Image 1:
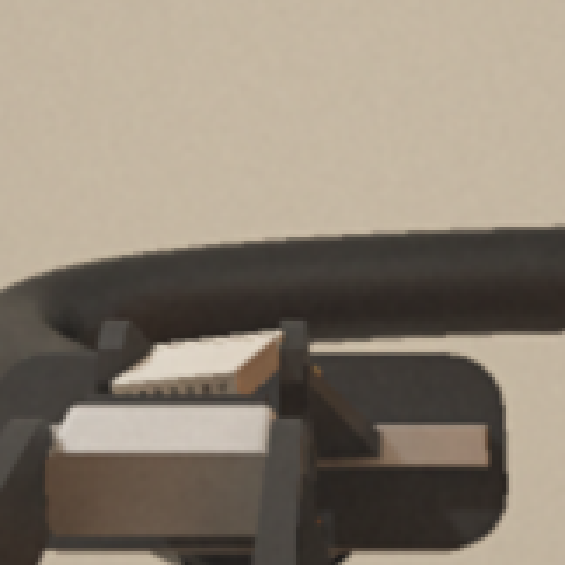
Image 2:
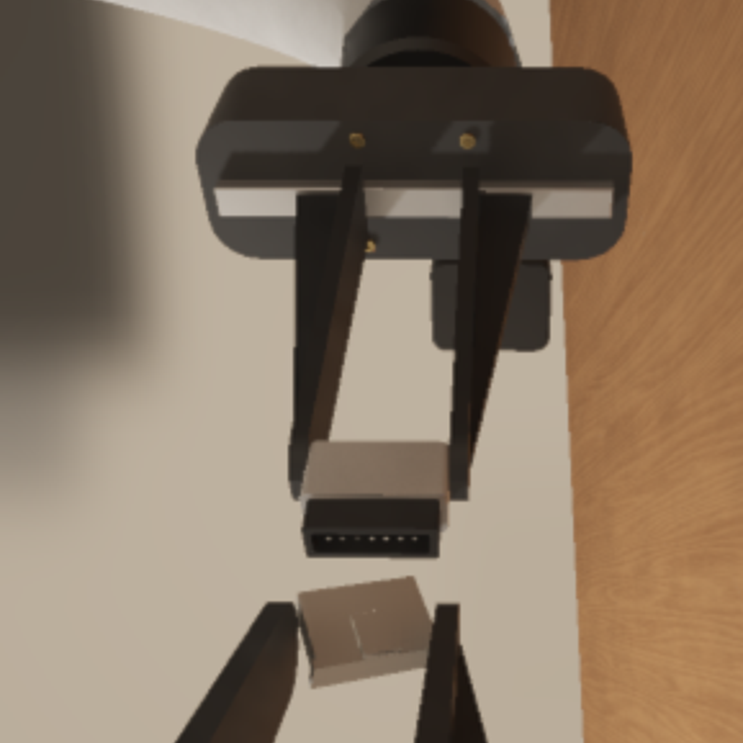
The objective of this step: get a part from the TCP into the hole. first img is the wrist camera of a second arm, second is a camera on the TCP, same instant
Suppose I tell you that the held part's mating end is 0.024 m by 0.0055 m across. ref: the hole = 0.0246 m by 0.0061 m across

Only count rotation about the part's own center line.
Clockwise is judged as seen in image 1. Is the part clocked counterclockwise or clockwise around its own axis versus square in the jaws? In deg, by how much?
13.9° counterclockwise
